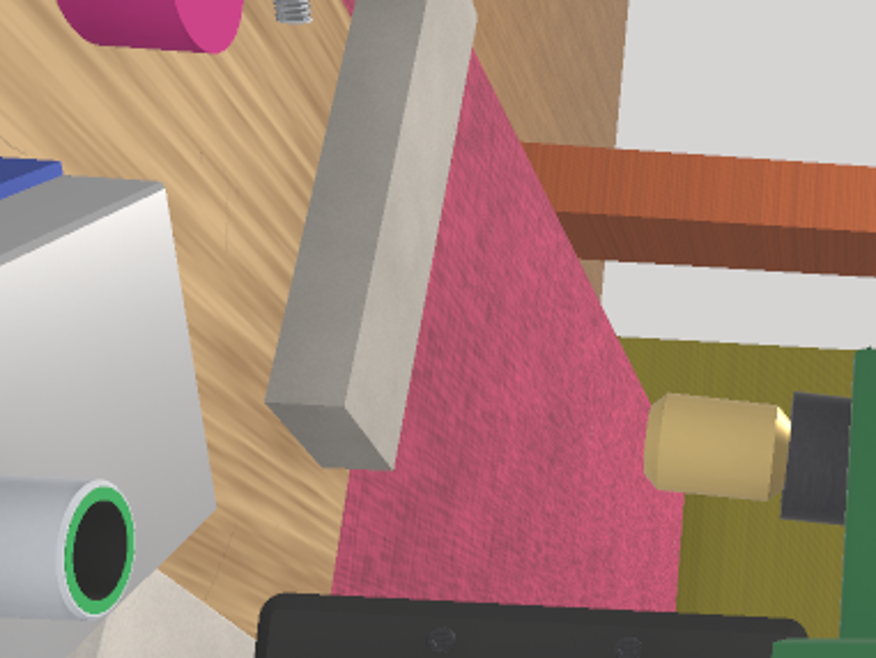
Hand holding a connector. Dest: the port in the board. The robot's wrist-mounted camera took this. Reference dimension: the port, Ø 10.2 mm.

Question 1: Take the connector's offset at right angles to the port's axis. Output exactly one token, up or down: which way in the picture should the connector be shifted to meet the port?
down
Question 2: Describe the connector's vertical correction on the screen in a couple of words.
Move it down
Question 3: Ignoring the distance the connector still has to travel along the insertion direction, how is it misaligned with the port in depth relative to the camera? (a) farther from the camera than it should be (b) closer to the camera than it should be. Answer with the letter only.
b
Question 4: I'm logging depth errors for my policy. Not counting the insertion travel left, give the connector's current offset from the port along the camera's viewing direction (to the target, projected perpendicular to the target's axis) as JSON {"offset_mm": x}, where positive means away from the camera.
{"offset_mm": -4.5}
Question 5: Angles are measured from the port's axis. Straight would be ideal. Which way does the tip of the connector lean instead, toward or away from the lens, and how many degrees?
Toward the lens, 4°
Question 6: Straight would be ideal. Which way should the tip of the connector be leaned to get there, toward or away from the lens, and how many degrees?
Away from the lens, 4°
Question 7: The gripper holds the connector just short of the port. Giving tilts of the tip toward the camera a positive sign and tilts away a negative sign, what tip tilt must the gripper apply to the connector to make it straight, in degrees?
-4°
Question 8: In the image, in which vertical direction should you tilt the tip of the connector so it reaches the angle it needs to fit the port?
Down
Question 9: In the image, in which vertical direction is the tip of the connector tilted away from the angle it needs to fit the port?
Up
